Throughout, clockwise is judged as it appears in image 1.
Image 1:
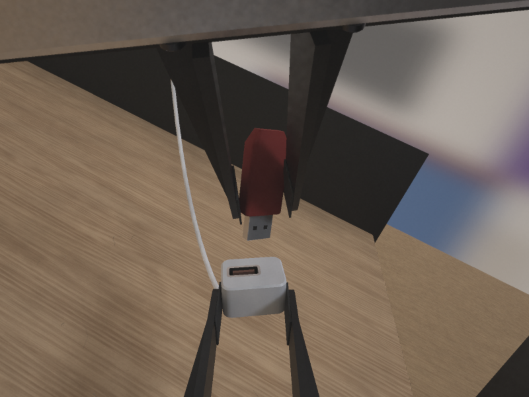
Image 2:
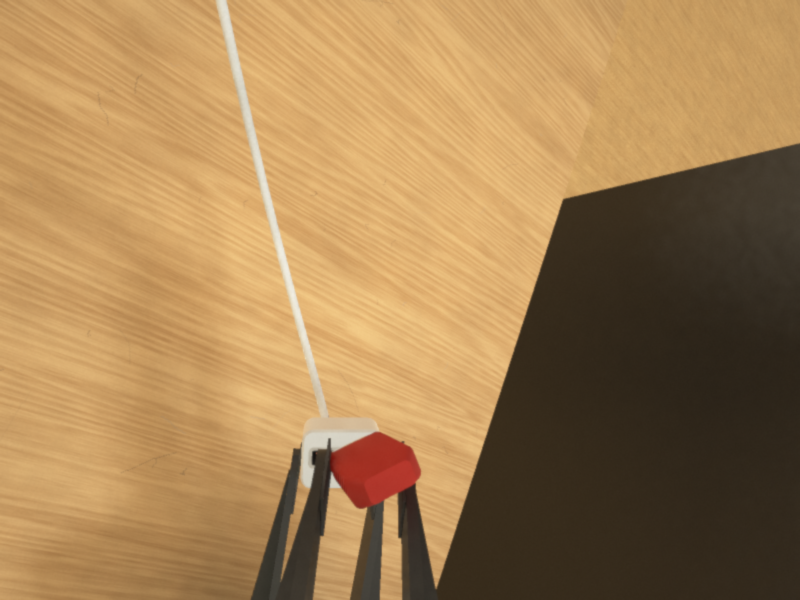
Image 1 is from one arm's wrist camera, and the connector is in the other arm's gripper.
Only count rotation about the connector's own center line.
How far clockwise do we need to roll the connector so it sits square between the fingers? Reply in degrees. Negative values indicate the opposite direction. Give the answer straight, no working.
25
